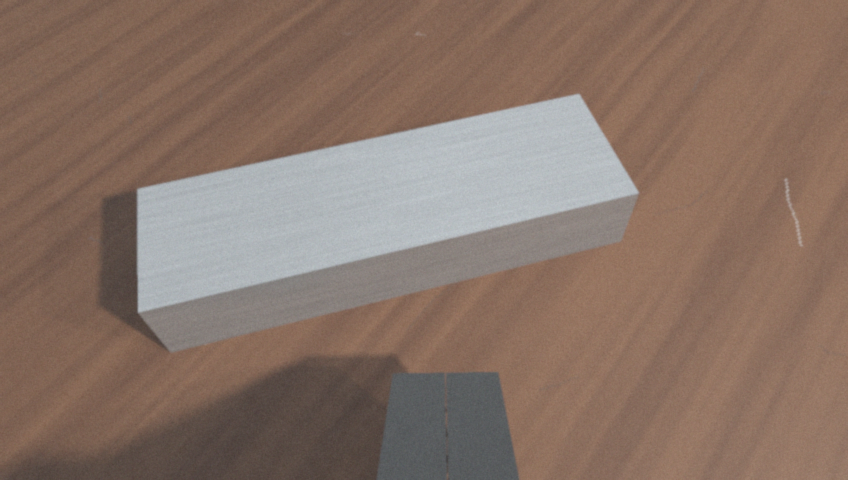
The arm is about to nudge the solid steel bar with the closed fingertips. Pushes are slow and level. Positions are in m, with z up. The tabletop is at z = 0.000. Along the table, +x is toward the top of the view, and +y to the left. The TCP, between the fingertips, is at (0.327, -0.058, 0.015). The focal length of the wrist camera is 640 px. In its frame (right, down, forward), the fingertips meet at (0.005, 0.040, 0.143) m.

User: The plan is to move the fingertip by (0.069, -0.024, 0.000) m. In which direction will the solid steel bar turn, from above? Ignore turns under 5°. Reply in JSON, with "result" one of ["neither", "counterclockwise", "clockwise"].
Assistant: {"result": "counterclockwise"}

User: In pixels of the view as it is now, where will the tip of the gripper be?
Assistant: (526, 182)

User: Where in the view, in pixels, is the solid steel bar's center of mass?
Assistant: (386, 216)
